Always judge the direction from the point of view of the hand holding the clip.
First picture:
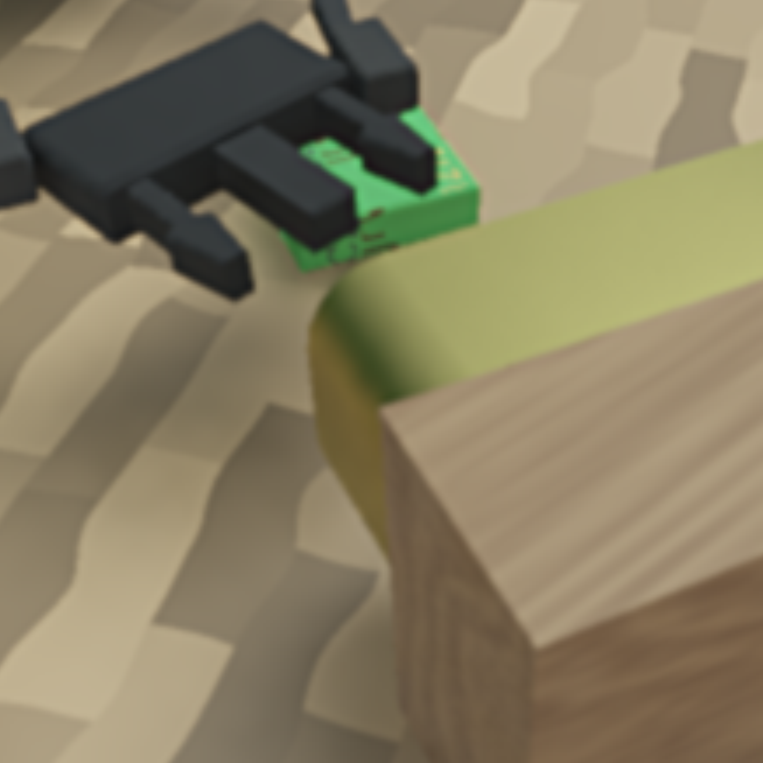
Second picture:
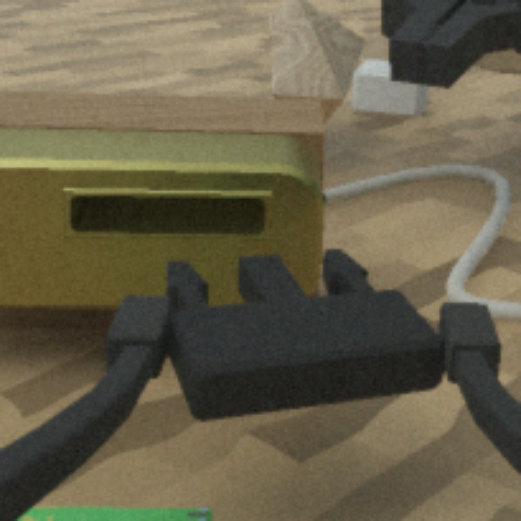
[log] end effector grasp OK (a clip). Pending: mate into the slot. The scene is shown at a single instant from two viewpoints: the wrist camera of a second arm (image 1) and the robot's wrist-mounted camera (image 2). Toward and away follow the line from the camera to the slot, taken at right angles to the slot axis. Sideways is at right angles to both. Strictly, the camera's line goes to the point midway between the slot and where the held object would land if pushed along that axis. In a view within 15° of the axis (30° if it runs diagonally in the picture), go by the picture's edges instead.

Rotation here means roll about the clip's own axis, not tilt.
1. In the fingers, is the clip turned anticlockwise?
no
